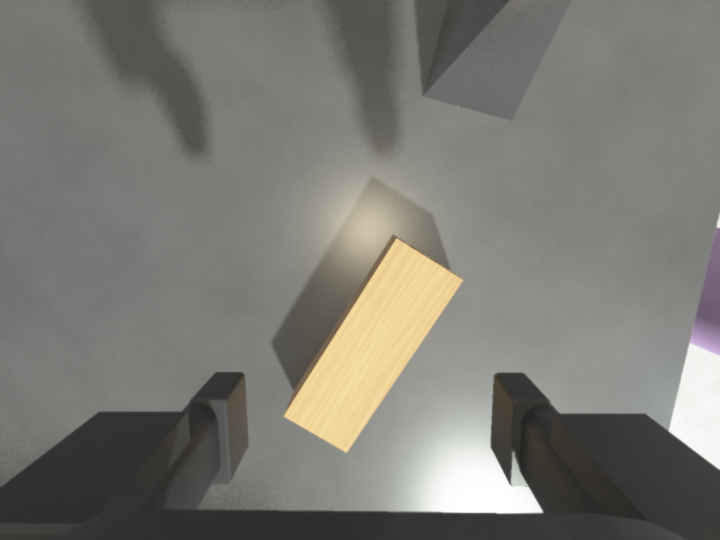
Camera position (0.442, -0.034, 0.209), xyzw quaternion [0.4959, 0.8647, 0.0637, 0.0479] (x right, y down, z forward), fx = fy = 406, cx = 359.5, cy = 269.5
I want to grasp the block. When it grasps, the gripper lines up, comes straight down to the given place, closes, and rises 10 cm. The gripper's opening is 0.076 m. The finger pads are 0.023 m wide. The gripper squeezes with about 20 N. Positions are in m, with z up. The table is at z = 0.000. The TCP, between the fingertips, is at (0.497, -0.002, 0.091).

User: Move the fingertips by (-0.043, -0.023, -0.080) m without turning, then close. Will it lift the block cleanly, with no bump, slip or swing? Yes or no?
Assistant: No

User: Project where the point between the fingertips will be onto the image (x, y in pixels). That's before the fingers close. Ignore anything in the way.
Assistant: (371, 234)

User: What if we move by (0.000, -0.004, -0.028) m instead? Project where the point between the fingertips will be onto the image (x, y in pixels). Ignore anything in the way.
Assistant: (359, 368)

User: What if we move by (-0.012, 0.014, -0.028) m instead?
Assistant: (417, 366)

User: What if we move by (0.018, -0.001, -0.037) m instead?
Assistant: (345, 399)

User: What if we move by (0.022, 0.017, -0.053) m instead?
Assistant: (376, 408)
